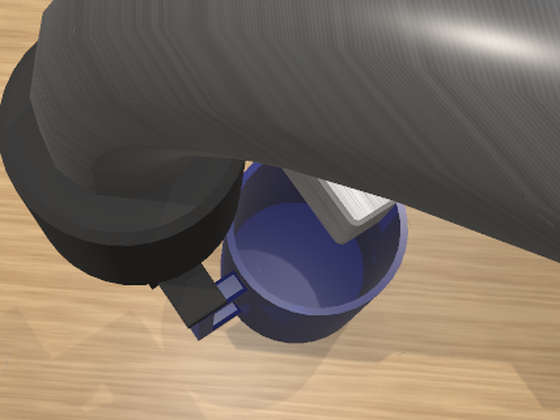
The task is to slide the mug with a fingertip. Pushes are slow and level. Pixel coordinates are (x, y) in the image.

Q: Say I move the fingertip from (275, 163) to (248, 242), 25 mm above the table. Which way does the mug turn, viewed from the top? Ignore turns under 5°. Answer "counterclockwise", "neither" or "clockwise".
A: counterclockwise

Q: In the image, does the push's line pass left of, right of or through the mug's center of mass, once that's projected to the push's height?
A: Left of it

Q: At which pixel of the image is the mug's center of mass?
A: (293, 259)

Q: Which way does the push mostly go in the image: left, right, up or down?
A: down
